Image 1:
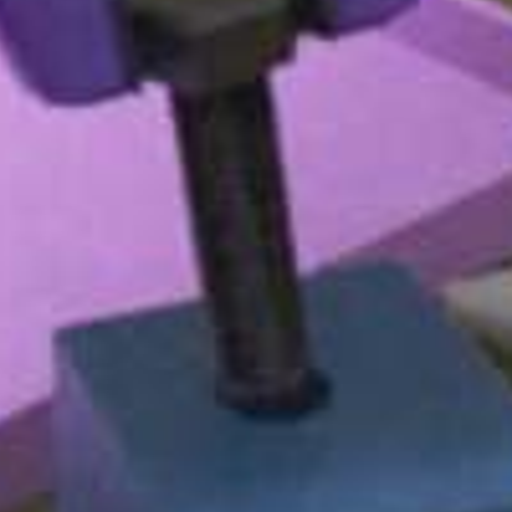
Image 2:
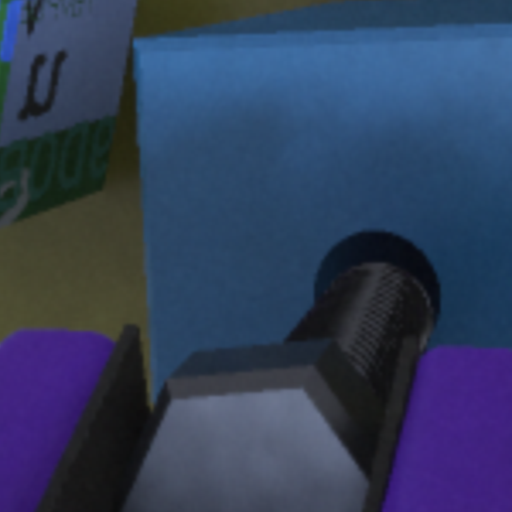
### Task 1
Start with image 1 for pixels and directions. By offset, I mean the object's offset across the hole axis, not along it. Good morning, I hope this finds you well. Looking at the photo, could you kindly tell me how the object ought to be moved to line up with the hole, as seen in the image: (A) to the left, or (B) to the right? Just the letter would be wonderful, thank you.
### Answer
B
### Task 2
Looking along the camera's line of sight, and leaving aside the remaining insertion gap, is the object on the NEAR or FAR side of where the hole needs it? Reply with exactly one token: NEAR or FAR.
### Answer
FAR
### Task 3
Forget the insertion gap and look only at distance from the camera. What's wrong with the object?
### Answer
Too far from the camera.
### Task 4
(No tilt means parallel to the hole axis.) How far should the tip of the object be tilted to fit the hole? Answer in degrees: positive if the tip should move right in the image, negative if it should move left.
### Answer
-7.9°
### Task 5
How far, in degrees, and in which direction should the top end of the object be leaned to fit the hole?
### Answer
7.9° to the right
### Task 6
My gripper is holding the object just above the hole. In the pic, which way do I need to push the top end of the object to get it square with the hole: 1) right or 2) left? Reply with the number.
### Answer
1
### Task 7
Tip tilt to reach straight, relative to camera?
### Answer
2.9° toward the camera.
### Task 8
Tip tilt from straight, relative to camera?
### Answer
2.9° away from the camera.
